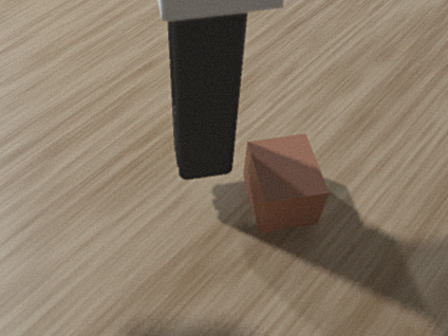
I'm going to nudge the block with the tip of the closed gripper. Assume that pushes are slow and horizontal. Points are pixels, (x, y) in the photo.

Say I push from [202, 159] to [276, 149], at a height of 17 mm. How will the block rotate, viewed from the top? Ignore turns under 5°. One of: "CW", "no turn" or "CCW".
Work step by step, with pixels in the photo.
In the photo, it goes mostly right.
The center of mass is at [282, 183]. Projected to the push's height, it's at [284, 174].
The push's line passes above the center of mass.
Pushing right, above the center of mass, turns it clockwise.
Answer: CW
